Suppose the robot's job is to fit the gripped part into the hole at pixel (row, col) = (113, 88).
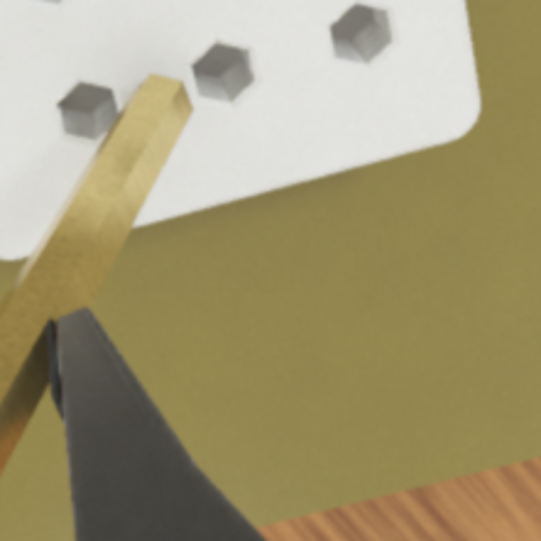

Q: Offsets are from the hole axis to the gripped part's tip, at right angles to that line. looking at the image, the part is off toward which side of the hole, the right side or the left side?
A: the right side

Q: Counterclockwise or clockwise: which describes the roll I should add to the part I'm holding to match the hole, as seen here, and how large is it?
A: Clockwise, 7°.

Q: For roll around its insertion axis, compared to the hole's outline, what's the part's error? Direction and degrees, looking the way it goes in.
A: Counterclockwise 7°

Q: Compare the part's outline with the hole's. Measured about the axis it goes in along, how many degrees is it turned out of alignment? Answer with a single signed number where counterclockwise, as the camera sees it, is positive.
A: +7 degrees

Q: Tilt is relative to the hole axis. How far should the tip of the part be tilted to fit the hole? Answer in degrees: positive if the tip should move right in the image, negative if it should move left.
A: -22°

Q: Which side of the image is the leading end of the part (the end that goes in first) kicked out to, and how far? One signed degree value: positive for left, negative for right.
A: -22°
